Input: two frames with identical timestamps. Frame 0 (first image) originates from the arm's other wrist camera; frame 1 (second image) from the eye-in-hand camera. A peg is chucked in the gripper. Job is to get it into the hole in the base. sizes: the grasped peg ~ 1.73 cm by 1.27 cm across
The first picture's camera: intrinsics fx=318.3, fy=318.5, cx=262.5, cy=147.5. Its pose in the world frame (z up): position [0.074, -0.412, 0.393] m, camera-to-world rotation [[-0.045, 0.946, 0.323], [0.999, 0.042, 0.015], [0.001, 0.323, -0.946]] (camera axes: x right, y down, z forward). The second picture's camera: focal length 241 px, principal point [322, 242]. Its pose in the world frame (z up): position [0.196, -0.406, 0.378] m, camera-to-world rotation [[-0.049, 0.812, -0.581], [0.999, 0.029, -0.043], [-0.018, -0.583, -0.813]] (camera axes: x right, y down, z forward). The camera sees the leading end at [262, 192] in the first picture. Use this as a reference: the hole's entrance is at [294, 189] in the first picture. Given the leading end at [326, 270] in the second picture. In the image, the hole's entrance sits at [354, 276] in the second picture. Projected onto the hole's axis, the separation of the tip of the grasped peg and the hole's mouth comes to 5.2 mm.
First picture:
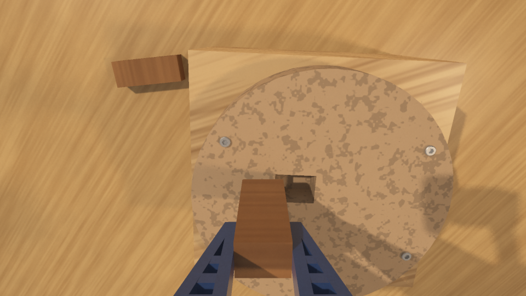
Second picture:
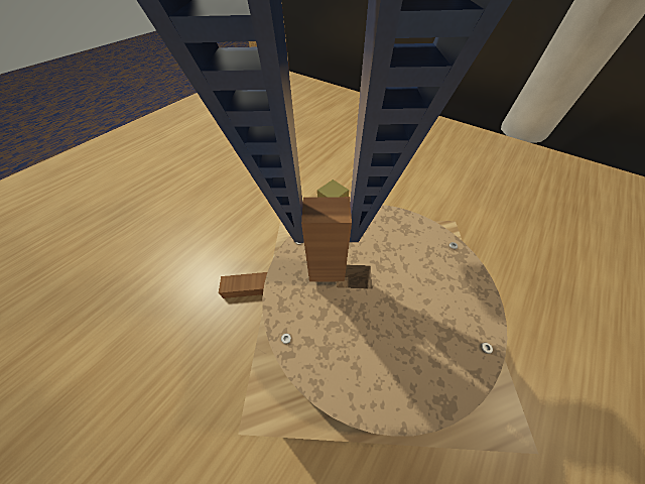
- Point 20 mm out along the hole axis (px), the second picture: [357, 255]
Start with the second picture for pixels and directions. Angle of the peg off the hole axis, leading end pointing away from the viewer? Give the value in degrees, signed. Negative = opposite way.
0
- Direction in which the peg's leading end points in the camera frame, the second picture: [0.02, 0.59, 0.81]
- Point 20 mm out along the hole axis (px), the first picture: [299, 212]
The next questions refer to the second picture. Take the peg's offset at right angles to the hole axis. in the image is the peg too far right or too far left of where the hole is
too far left
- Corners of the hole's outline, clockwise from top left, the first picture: [275, 174], [316, 176], [313, 203], [273, 201]
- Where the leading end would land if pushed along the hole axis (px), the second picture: [326, 275]
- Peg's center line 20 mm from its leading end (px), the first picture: [262, 217]
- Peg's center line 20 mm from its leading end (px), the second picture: [326, 248]
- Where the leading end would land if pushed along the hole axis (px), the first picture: [262, 187]
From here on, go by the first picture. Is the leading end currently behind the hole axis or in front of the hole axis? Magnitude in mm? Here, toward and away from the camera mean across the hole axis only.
2.4 mm in front
